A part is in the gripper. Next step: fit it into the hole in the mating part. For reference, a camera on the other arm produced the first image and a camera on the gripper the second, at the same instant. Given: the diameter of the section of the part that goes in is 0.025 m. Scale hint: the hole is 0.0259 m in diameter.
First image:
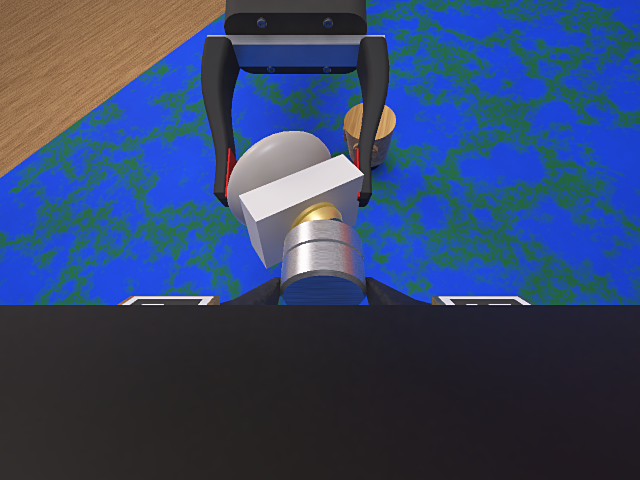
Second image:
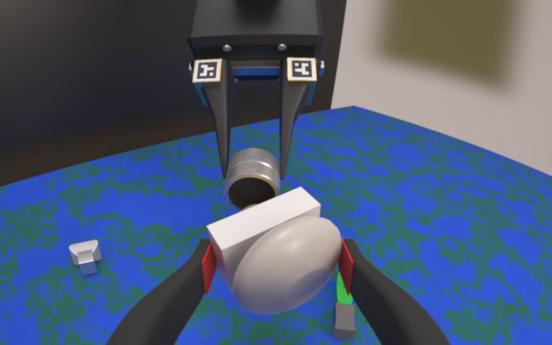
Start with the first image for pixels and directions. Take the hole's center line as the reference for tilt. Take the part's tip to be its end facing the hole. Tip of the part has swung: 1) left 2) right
2
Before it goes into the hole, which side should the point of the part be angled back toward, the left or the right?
It should be angled back toward the left.
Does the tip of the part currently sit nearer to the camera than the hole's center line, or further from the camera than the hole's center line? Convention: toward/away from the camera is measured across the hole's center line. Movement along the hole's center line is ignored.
Further
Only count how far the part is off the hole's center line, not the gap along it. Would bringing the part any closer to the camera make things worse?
No
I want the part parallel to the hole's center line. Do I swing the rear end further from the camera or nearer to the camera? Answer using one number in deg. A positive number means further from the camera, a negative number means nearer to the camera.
4
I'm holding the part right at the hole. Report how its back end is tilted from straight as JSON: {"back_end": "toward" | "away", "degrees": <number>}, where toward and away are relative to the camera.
{"back_end": "toward", "degrees": 4}
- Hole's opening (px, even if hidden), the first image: [322, 245]
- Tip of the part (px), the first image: [323, 236]
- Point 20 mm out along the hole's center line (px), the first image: [322, 210]
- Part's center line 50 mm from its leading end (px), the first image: [272, 171]
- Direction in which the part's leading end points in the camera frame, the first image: [0.53, 0.68, -0.50]
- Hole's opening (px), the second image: [251, 195]
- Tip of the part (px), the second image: [250, 220]
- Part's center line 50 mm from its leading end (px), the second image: [305, 286]
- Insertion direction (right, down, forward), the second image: [0.00, -0.64, 0.77]
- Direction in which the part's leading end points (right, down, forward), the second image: [-0.53, -0.49, 0.69]
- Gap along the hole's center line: 12 mm
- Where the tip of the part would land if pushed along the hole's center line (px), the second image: [251, 205]
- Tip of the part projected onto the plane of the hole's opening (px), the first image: [323, 256]
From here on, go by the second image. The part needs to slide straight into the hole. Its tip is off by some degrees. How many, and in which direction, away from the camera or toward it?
8 degrees, away from the camera.
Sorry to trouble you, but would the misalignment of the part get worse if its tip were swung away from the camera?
Yes
